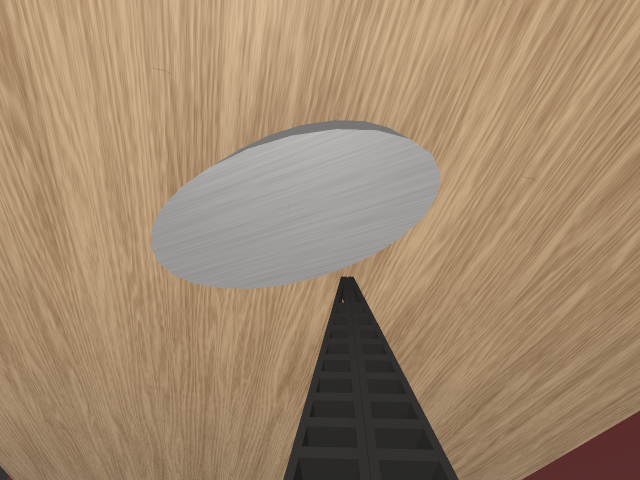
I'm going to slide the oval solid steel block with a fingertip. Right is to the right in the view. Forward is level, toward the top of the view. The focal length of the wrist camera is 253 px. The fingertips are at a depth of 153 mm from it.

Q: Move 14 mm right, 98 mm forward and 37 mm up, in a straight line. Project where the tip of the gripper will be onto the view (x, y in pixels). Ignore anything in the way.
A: (422, 94)

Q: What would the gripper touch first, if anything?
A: The oval solid steel block

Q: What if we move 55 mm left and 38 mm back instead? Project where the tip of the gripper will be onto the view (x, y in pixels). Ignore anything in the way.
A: (264, 324)

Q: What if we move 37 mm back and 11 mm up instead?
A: (345, 338)

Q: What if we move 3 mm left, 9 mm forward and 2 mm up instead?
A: (343, 272)

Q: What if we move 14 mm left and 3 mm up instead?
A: (324, 285)
